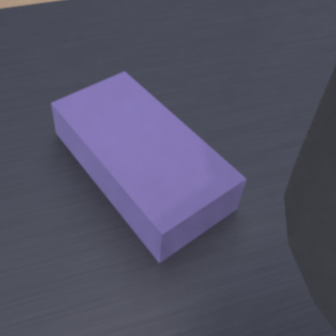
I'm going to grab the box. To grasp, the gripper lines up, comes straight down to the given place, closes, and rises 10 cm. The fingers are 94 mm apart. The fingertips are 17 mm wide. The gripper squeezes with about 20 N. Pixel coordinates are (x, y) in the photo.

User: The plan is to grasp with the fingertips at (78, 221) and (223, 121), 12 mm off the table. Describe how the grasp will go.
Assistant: It's held firmly, and lifts cleanly.
